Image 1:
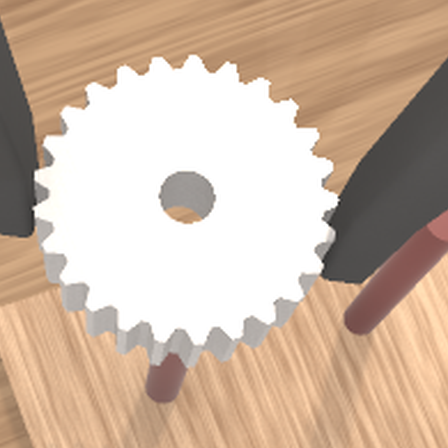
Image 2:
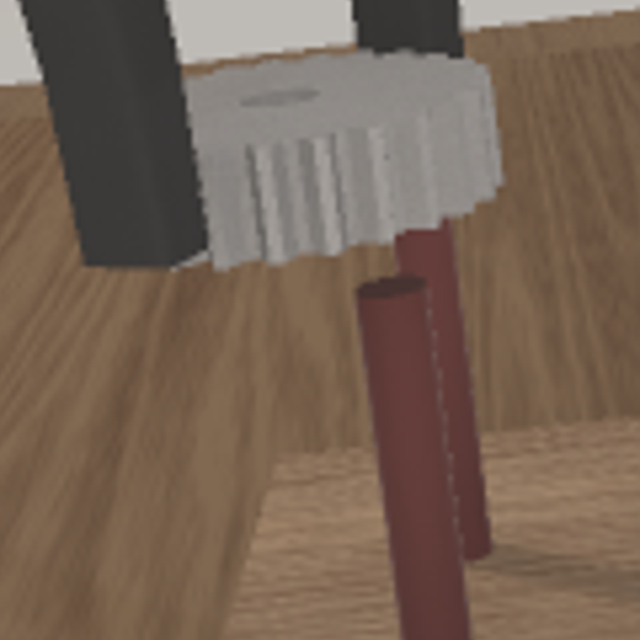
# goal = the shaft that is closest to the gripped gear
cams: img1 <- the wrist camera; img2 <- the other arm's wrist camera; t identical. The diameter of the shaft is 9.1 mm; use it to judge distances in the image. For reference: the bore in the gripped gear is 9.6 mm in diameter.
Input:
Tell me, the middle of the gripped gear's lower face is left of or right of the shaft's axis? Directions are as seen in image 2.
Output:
left
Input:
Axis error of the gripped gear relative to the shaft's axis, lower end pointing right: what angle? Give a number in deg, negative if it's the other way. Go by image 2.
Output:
0.0
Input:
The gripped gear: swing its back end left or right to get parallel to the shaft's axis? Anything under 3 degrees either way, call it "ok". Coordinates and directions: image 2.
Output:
ok
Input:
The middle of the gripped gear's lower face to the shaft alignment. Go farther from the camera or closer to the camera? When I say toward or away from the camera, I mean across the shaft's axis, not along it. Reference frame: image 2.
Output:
closer
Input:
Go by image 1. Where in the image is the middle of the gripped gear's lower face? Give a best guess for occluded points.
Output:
[179, 231]
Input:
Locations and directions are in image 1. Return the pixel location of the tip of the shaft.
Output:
[186, 306]
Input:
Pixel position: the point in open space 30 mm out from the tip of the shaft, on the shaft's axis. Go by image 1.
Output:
[205, 241]
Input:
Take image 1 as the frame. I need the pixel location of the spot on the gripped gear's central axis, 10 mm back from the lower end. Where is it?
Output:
[185, 206]
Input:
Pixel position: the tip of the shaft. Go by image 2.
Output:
[390, 286]
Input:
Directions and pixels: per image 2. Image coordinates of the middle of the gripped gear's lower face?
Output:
[295, 204]
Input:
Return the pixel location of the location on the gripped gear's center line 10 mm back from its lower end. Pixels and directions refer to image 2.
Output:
[283, 125]
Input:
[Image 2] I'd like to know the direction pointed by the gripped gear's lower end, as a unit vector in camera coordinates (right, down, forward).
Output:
[0.10, 0.97, 0.20]
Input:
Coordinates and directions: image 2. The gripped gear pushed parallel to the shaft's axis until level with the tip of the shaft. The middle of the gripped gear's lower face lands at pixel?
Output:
[307, 293]
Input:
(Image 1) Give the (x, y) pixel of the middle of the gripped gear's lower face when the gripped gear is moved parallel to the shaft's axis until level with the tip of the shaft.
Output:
[174, 256]
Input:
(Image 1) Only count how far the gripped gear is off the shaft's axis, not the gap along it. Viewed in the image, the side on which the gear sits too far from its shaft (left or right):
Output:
Left
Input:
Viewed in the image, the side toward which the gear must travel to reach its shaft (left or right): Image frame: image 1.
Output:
Right
